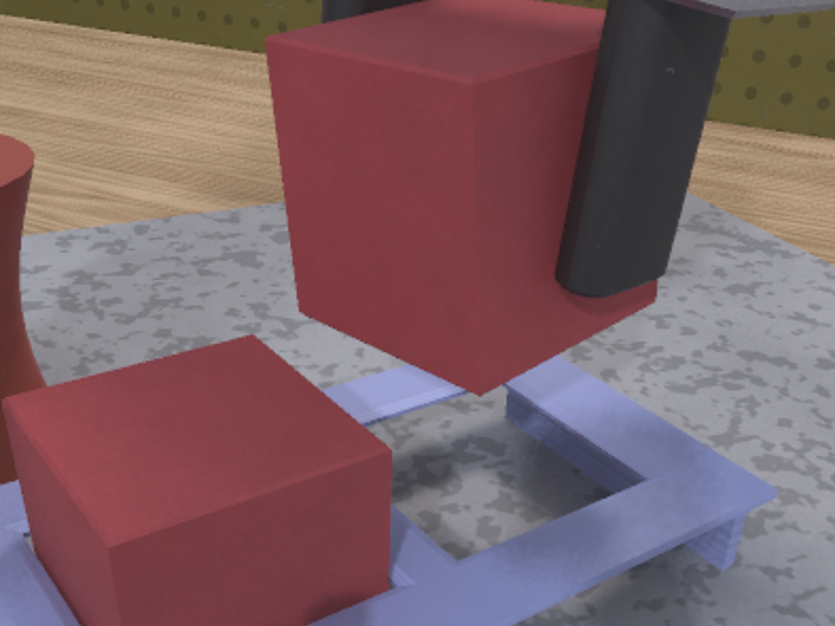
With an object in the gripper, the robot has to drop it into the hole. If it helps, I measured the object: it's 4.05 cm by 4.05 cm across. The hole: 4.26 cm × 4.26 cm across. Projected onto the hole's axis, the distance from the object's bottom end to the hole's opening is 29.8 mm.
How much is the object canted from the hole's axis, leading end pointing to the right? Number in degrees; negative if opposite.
5
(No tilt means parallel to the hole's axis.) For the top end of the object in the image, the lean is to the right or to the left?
left
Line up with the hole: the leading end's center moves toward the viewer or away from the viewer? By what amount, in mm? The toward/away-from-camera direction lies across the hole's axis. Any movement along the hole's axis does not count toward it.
4 mm away
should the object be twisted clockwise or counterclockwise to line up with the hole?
clockwise
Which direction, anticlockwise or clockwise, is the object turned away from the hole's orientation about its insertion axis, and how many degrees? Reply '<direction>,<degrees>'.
anticlockwise,8
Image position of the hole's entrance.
[481, 453]
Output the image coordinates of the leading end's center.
[476, 310]
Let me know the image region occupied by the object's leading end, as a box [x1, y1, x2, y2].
[304, 244, 650, 396]
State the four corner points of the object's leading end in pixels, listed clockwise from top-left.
[304, 315], [474, 244], [650, 304], [479, 396]
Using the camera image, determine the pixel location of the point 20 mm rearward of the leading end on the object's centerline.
[474, 187]
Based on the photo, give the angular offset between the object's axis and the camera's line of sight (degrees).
65
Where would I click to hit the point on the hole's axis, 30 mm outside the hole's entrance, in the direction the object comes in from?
[493, 299]
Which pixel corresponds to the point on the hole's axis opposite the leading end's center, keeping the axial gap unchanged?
[493, 301]
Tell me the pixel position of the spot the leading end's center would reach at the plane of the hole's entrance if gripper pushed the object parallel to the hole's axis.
[465, 464]
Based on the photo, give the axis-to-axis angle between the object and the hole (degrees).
5
